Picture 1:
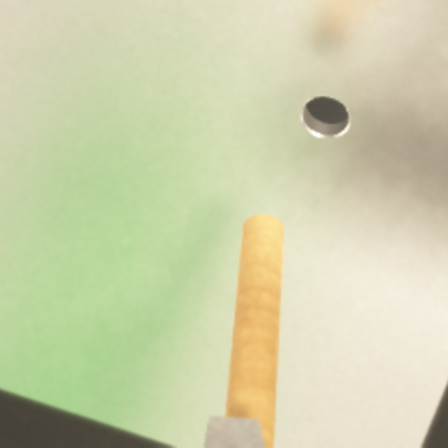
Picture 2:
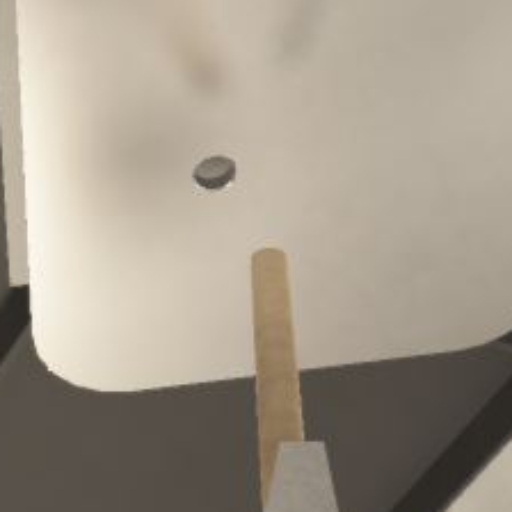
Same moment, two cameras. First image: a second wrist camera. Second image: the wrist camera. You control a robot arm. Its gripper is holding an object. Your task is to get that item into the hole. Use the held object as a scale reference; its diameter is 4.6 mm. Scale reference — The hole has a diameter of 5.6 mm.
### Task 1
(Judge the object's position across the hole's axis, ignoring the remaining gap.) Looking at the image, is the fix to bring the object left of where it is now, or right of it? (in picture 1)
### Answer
The fix is to bring it right.
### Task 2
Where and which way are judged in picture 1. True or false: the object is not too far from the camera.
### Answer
False
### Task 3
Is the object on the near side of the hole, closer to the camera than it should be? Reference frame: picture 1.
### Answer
No
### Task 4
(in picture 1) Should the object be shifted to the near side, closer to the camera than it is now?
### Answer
Yes
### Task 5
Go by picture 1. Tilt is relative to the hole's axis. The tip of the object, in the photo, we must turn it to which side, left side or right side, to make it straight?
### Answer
right
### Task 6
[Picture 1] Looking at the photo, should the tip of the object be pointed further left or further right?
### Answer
It should be pointed further right.
